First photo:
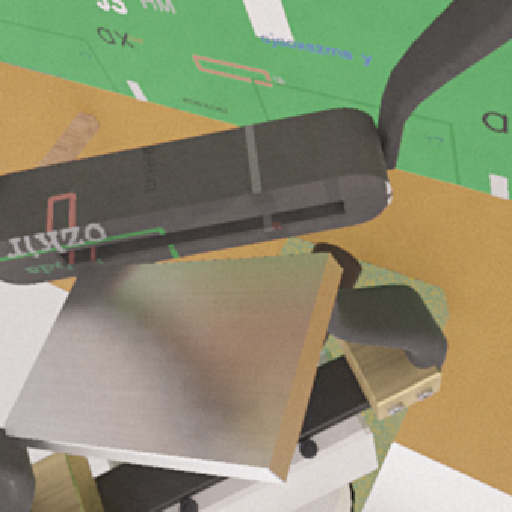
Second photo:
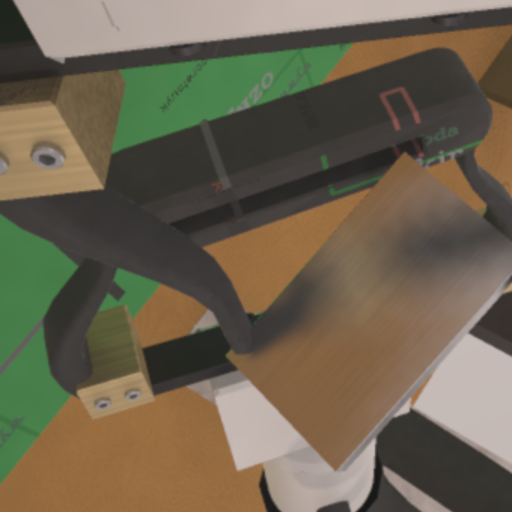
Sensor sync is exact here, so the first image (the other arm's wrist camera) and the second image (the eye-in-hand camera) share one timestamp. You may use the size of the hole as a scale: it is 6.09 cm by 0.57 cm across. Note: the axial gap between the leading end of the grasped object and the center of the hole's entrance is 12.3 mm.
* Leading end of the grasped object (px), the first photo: [198, 267]
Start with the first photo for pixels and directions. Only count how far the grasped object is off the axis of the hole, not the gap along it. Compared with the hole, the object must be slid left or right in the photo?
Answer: Right
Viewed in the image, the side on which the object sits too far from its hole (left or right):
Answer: Left
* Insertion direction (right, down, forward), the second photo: [-0.39, -0.78, 0.49]
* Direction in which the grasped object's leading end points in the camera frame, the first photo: [0.30, -0.76, 0.58]
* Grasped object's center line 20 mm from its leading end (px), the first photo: [161, 362]
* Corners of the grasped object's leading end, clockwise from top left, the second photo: [404, 151], [410, 159], [236, 357], [225, 355]
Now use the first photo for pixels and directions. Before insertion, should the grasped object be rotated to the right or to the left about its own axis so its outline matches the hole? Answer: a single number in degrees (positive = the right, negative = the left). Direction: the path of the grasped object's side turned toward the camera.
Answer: 21
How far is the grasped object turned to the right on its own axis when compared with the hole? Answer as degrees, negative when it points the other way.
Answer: -21
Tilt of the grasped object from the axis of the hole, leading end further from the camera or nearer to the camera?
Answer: Further
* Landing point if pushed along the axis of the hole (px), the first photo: [194, 212]
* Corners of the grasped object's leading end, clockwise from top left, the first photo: [81, 266], [329, 251], [343, 268], [96, 279]
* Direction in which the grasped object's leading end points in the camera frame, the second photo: [-0.71, -0.63, 0.30]
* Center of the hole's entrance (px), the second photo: [297, 189]
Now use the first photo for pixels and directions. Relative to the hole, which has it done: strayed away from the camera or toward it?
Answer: toward
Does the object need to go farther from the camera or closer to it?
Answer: Farther from the camera, by 9.3 mm.
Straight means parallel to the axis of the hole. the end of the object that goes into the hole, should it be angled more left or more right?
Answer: left
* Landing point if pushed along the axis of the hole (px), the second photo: [302, 216]
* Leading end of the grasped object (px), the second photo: [318, 256]
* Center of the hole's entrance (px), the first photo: [201, 235]
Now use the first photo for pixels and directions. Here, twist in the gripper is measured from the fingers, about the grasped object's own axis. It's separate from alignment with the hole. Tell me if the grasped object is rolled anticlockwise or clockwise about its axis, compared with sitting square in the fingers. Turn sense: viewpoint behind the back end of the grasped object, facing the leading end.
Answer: Anticlockwise
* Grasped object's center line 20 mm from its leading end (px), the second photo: [379, 313]
